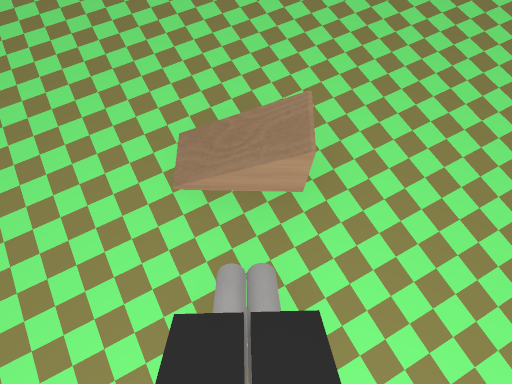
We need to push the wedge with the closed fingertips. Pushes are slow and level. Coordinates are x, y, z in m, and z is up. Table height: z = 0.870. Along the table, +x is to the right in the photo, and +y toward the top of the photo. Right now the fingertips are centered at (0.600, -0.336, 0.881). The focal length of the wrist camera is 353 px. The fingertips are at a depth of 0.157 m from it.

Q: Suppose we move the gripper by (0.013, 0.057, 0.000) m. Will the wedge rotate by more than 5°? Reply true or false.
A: true

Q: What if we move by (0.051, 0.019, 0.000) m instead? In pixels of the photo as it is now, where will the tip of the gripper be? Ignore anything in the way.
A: (355, 235)
